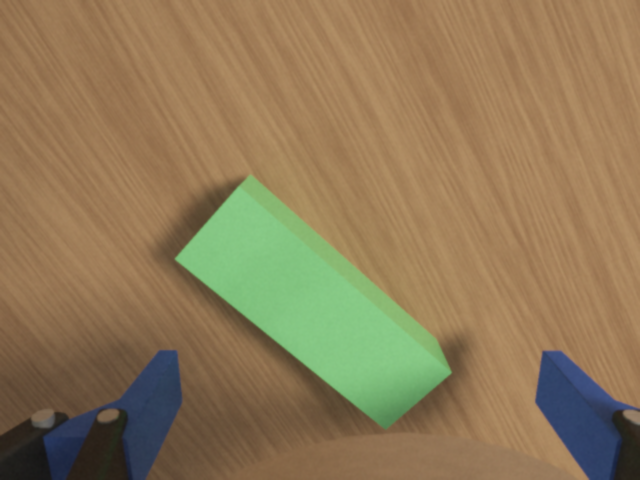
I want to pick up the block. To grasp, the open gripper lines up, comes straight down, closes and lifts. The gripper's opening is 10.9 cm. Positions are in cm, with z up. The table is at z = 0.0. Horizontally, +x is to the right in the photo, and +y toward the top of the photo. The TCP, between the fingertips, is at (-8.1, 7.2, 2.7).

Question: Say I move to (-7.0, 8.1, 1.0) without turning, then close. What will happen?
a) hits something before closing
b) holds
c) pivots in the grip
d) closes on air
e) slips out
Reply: b

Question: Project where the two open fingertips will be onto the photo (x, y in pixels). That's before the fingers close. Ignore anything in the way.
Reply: (225, 324) and (551, 324)
